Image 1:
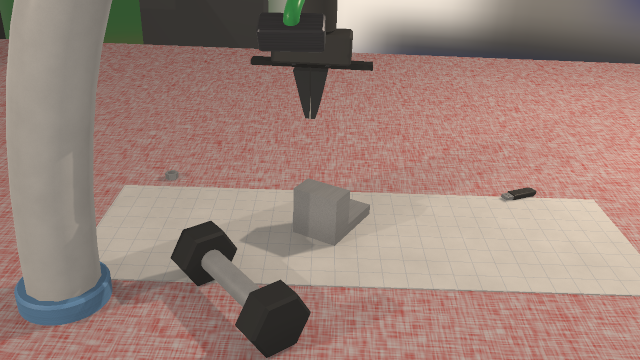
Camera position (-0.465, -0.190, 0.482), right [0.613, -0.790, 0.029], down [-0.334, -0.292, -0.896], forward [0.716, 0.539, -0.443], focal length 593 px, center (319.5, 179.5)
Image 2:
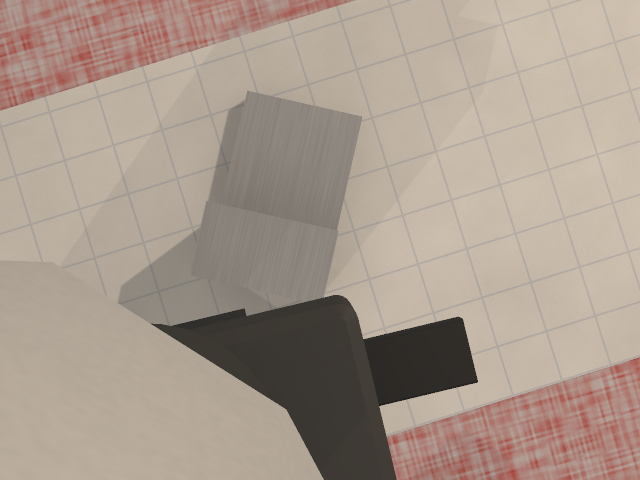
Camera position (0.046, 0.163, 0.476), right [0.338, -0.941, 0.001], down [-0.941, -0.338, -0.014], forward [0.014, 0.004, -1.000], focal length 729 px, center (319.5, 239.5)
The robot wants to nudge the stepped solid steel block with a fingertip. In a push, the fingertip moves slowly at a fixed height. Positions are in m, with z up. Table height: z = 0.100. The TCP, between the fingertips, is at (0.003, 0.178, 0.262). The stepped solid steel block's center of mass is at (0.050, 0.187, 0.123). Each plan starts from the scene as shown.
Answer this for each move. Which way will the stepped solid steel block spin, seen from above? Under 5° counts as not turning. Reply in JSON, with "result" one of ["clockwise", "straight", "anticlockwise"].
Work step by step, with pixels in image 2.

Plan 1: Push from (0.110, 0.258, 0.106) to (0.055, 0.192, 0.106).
Center of mass: (276, 225)
Path: (186, 67) to (271, 213)
Looking along the push, its line passes 0.001 m left of the center of mass.
The fingertip meets that side 47° from head-on, so it slides along it, and the force ends up left of the center of mass.
That turns it clockwise.
Answer: {"result": "clockwise"}

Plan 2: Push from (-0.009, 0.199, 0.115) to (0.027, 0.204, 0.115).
Center of mass: (276, 225)
Path: (212, 328) to (228, 257)
Looking along the push, its line passes 0.020 m left of the center of mass.
Pushing on the left turns it clockwise.
Answer: {"result": "clockwise"}

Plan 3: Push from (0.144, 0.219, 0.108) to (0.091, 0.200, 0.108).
Center of mass: (276, 225)
Path: (281, 30) to (280, 141)
Looking along the push, its line passes 0.001 m left of the center of mass.
That leaves almost no lever to turn it.
Answer: {"result": "straight"}

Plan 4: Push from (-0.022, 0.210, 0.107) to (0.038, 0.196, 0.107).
Center of mass: (276, 225)
Path: (186, 344) to (252, 243)
Looking along the push, its line passes 0.006 m left of the center of mass.
Pushing on the left turns it clockwise.
Answer: {"result": "clockwise"}

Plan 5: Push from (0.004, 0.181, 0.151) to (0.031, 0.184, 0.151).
Center of mass: (276, 225)
Path: (249, 325) to (262, 266)
The line of the push goes through the center of mass.
That leaves almost no lever to turn it.
Answer: {"result": "straight"}
